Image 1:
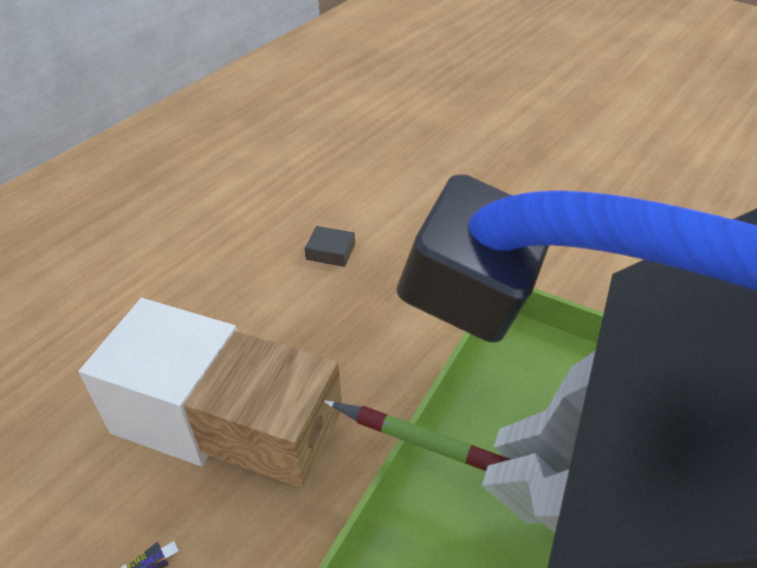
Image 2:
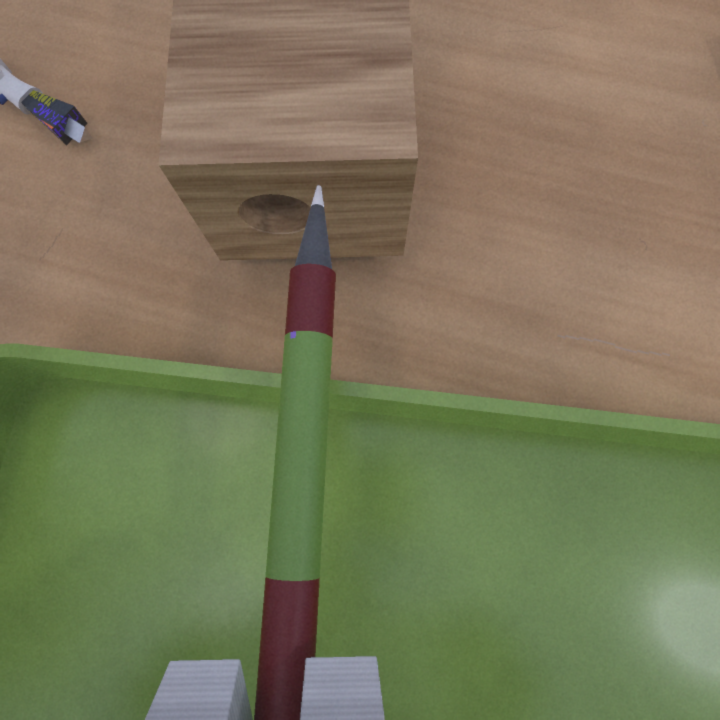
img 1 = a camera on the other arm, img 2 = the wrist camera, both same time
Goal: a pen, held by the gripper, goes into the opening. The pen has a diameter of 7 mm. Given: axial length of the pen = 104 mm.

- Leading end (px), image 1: [324, 401]
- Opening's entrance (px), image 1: [315, 432]
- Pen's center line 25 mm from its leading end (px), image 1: [384, 423]
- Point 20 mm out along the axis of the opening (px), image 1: [364, 448]
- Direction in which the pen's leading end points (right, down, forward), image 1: [-0.91, -0.27, 0.31]
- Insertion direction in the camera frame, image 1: [-0.93, -0.24, 0.27]
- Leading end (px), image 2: [318, 186]
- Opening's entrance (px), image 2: [276, 215]
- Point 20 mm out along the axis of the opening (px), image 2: [274, 321]
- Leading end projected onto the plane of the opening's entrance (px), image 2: [318, 183]
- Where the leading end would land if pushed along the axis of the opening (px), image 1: [323, 400]

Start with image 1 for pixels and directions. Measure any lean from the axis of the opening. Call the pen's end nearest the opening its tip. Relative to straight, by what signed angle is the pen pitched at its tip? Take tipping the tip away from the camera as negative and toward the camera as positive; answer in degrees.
-2°

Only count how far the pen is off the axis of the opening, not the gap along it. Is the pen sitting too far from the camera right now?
No

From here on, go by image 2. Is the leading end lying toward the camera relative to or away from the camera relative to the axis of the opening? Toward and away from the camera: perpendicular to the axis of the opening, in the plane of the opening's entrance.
Toward

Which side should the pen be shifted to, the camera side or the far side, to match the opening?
The far side, 10.6 mm.
